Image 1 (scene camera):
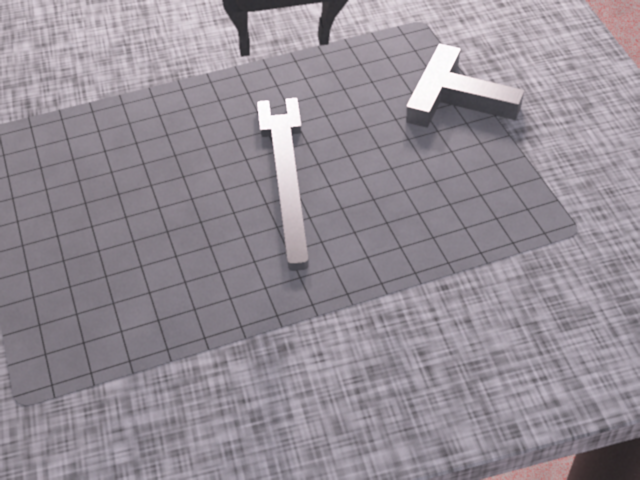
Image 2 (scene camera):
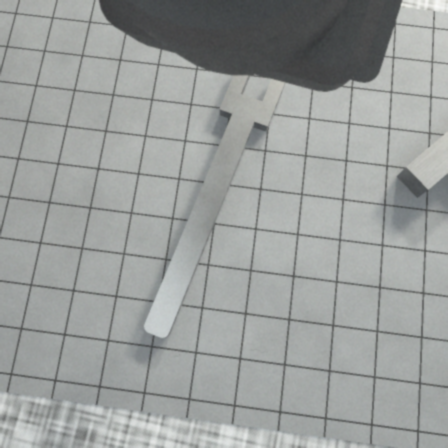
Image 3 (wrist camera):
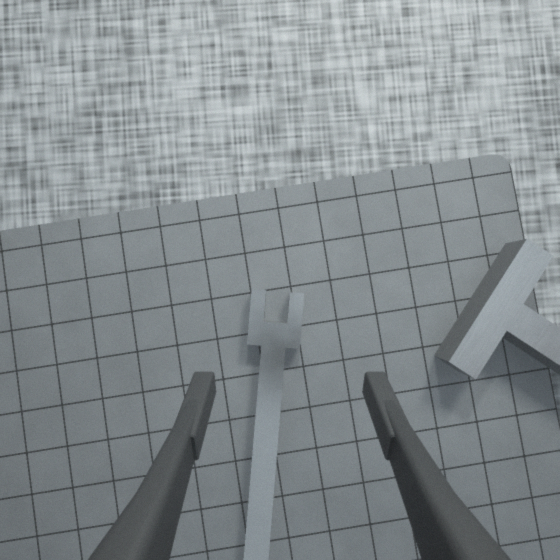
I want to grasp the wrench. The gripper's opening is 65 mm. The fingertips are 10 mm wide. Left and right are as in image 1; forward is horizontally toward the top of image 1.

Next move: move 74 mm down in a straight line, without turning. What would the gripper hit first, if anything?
Nothing
